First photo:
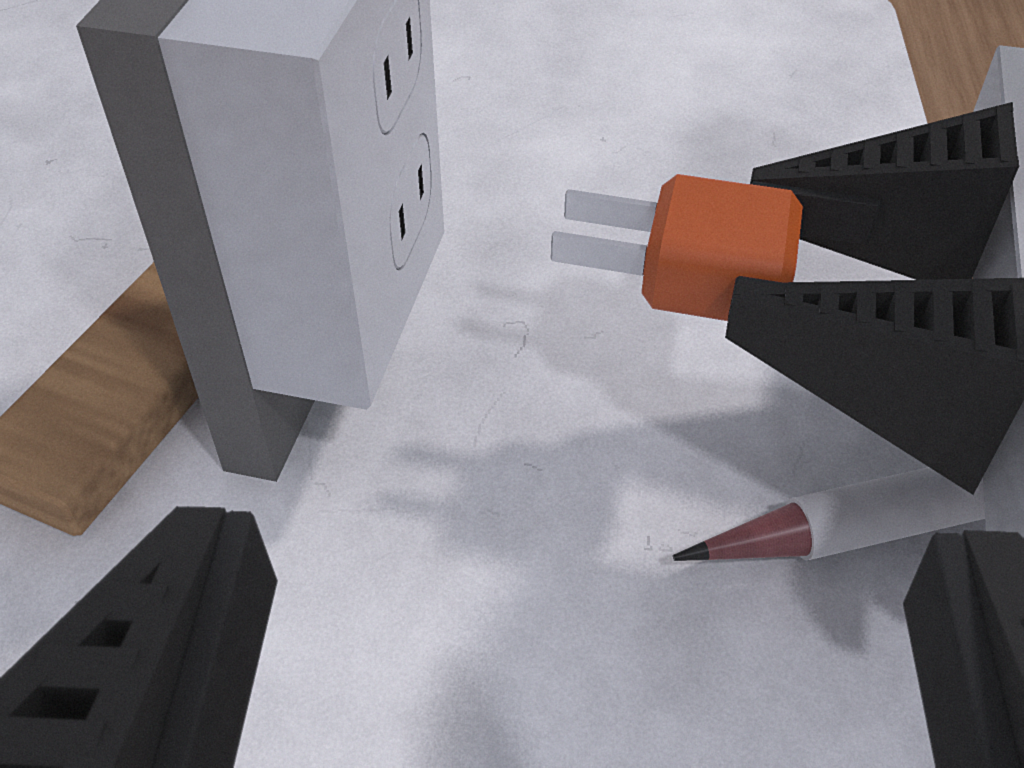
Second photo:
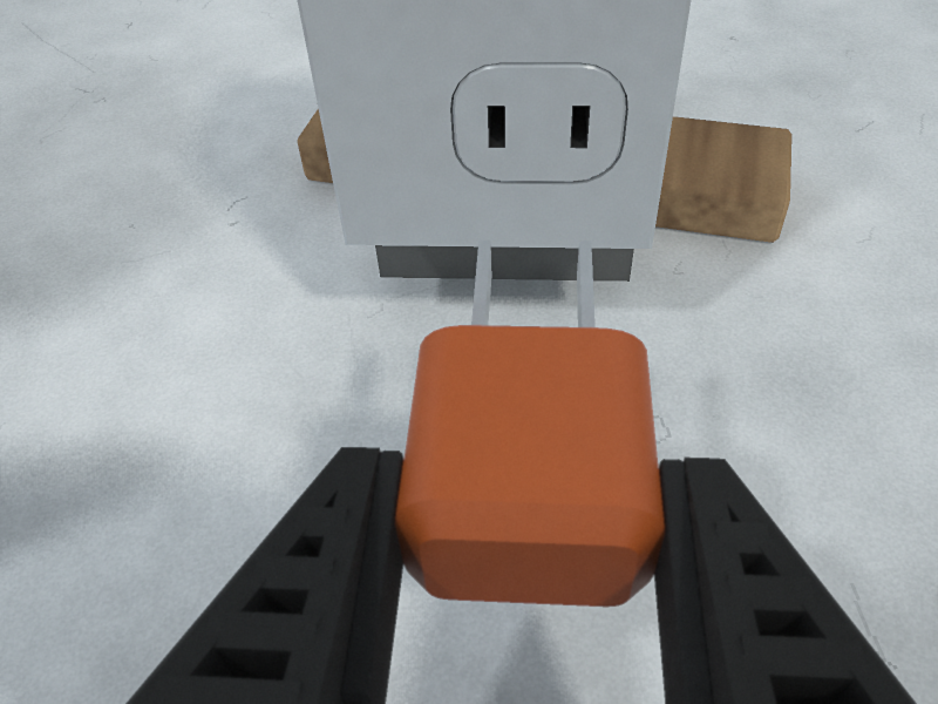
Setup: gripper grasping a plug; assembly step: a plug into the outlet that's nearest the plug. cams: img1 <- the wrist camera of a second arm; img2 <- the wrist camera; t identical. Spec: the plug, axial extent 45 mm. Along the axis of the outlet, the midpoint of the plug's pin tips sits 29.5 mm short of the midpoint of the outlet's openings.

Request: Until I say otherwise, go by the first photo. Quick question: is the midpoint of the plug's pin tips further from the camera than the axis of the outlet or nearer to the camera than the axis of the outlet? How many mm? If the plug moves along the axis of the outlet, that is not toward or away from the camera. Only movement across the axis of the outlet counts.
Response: 0.1 mm nearer
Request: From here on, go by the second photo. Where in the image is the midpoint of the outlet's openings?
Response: (538, 127)
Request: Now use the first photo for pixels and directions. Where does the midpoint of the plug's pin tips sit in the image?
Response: (558, 224)
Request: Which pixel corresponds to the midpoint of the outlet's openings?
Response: (411, 201)
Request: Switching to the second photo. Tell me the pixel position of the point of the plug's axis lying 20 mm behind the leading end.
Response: (531, 375)
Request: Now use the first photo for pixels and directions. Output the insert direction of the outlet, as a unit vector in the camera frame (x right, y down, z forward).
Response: [-0.97, -0.17, 0.16]
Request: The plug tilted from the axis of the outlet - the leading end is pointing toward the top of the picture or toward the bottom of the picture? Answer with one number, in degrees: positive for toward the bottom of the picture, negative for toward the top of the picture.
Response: -0.1
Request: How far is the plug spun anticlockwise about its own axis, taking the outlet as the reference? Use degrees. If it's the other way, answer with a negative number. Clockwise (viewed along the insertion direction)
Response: 0.0
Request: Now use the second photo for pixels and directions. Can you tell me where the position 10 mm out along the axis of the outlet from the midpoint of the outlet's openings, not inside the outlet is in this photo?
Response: (537, 166)
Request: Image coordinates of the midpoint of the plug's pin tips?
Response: (534, 257)
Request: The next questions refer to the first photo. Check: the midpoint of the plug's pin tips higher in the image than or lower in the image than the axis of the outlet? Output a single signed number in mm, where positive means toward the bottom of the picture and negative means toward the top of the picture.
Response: +0.1
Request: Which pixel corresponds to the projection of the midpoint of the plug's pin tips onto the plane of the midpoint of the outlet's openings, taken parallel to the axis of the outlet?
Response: (411, 202)
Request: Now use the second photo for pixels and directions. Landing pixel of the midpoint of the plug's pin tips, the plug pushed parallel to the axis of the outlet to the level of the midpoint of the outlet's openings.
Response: (537, 127)
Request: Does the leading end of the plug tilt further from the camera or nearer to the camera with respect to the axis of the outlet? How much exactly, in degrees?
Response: 0.1 degrees nearer
